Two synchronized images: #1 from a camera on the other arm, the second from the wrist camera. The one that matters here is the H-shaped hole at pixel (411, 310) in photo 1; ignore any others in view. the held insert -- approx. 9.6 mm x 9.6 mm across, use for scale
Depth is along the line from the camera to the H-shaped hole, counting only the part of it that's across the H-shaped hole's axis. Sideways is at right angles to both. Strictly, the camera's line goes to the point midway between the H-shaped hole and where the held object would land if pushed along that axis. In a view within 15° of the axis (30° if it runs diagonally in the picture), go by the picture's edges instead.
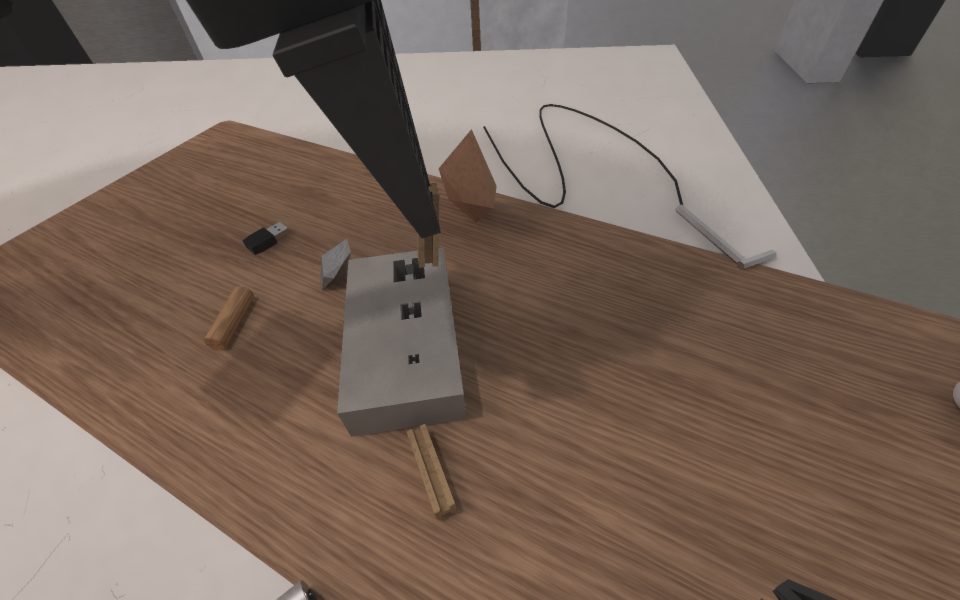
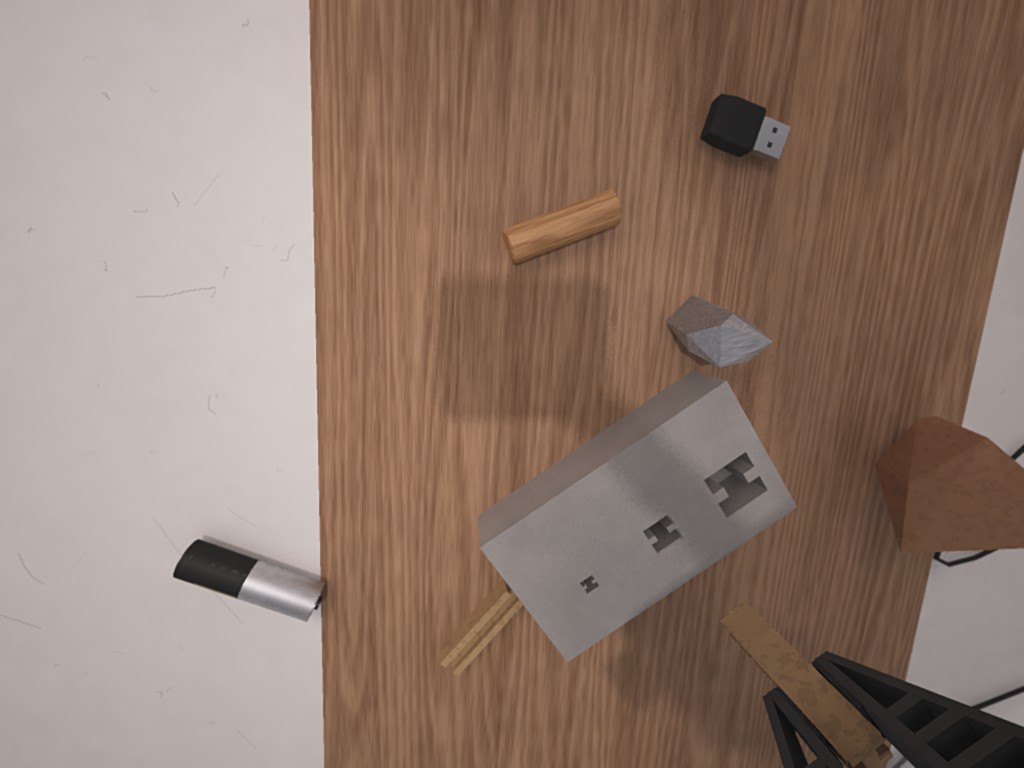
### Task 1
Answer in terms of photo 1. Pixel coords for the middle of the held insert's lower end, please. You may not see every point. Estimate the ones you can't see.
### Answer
(427,261)

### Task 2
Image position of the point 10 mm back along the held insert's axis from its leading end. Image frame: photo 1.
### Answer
(427,245)

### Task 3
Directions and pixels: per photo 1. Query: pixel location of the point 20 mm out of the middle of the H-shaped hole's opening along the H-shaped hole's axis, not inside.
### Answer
(404,285)

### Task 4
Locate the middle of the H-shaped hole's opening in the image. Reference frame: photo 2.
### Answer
(662,534)

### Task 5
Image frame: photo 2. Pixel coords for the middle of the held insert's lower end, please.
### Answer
(737,619)

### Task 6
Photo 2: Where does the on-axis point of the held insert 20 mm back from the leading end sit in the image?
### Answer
(791,675)

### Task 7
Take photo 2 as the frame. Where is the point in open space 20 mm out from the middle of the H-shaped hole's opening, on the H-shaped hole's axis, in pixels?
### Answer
(689,565)

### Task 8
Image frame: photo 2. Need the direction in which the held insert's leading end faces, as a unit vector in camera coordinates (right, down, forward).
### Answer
[-0.23, -0.24, 0.94]

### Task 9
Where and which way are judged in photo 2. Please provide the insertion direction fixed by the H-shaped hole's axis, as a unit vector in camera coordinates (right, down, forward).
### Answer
[-0.11, -0.17, 0.98]

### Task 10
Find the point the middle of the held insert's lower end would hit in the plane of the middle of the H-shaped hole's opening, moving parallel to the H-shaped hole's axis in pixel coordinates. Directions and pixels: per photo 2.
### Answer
(684,559)

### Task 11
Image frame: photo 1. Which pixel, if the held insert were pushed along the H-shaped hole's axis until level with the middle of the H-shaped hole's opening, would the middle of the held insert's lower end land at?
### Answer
(435,304)

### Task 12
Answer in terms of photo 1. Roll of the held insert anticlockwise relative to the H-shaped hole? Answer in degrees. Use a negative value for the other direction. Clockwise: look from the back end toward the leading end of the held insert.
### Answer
1.9

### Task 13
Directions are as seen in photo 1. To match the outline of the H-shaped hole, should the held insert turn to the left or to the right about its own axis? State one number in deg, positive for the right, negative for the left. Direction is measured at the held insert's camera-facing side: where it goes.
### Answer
-1.9

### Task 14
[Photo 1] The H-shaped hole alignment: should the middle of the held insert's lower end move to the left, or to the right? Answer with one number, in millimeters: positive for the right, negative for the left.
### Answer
-14.1

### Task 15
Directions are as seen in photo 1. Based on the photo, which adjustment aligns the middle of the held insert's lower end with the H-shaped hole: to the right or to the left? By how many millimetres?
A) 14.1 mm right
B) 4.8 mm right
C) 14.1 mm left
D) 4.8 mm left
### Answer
C

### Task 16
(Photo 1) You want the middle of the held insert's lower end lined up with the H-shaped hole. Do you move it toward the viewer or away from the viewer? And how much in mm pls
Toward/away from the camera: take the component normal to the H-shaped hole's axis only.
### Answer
0.5 mm toward

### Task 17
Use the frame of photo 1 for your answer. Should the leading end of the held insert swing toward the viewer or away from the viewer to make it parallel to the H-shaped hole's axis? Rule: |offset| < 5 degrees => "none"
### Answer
none

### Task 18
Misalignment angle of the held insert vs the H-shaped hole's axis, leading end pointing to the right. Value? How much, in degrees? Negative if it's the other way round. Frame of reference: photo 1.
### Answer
-7.7

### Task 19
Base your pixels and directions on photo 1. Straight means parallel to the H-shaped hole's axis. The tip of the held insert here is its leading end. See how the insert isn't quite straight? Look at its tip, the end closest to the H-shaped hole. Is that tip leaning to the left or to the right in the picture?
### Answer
Left
